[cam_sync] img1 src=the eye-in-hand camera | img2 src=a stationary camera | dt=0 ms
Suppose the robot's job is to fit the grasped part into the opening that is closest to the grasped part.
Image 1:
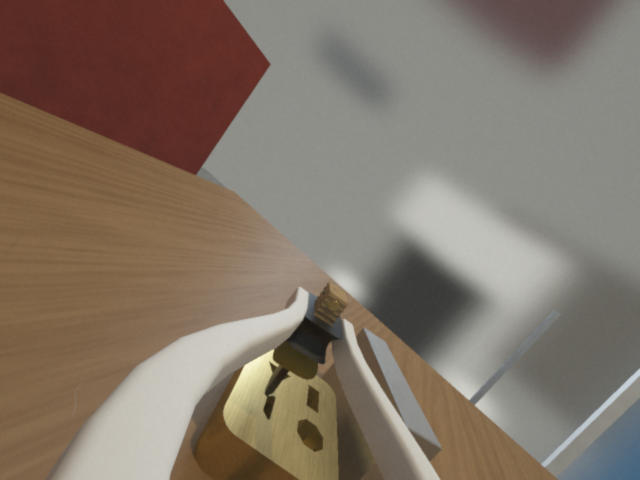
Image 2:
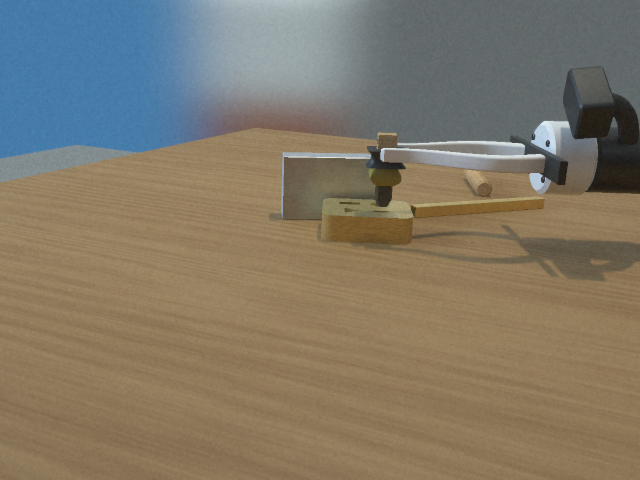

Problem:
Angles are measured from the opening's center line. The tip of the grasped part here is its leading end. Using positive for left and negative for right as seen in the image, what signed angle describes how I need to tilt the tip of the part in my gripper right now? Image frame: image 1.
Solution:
3°
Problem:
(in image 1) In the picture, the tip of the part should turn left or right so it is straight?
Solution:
left
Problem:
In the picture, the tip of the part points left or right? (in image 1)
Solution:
right
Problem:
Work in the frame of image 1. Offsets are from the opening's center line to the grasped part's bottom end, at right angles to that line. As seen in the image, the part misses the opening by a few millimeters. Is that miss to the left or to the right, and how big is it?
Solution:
To the left, 5.1 mm
